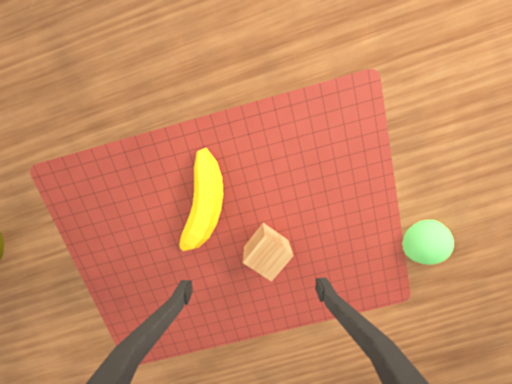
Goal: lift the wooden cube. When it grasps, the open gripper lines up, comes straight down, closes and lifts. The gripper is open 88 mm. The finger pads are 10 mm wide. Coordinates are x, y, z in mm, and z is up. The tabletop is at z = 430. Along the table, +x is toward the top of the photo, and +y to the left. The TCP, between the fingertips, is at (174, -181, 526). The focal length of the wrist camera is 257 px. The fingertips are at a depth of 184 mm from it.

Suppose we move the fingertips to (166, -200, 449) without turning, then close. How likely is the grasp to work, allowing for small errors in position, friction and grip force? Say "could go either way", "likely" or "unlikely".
could go either way
